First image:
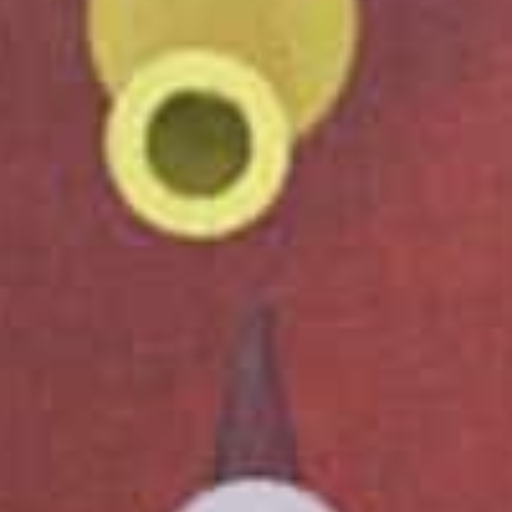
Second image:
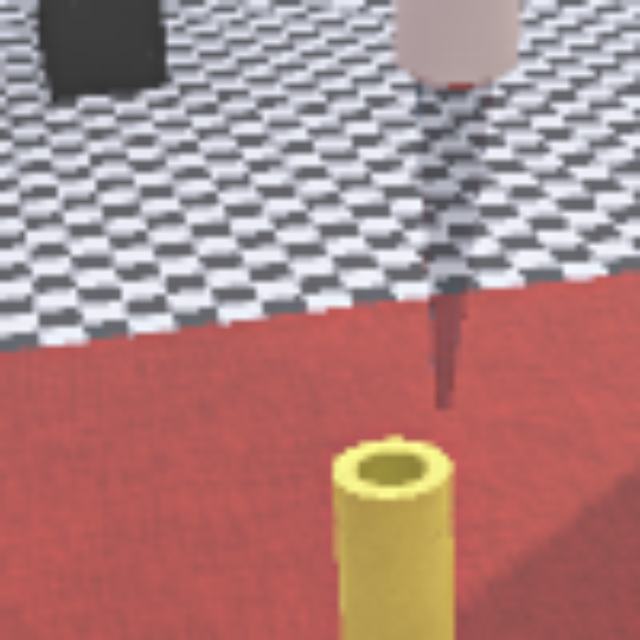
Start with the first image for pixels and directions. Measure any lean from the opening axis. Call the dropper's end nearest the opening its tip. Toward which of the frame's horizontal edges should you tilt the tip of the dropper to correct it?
Toward the bottom edge
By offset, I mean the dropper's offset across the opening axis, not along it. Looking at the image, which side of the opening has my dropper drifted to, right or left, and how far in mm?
Right, 4.7 mm
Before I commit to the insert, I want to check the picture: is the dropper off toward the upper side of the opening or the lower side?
It's off toward the lower side in the picture.
